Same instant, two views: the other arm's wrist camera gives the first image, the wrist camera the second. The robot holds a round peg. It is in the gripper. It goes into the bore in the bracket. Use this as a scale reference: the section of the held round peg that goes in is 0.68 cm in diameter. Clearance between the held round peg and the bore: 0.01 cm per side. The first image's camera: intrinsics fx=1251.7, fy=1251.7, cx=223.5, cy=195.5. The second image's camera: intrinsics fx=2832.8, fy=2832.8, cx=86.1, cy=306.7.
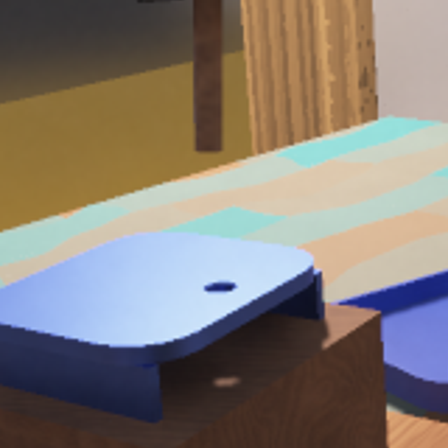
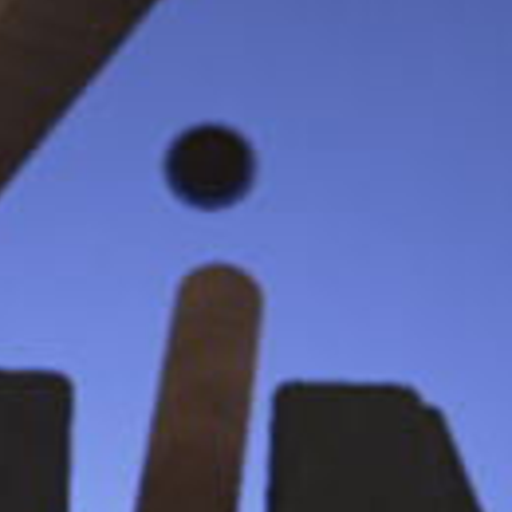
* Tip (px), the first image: (208, 150)
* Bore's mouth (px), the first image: (220, 287)
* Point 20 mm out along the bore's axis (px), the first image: (213, 207)
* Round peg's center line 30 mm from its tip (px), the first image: (208, 20)
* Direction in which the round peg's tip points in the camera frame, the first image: [0.00, 0.98, 0.19]
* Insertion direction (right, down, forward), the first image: [0.08, 0.96, 0.26]
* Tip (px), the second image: (218, 303)
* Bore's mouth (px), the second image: (210, 166)
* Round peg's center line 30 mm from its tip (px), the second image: (189, 492)
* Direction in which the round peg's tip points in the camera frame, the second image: [0.11, -0.41, 0.91]
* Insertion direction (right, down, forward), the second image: [0.02, -0.35, 0.94]
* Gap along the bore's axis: 33.9 mm
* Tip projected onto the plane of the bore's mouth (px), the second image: (210, 166)
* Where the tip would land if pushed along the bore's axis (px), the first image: (220, 287)
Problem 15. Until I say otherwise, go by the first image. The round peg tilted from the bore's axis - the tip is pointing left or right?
Left
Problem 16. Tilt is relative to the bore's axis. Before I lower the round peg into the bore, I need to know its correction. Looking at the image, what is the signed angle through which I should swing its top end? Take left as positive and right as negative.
5°
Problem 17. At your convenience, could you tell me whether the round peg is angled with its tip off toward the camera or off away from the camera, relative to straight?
Toward
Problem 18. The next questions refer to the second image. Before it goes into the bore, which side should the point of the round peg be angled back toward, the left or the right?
It should be angled back toward the left.
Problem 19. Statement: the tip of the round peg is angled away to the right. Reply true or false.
true
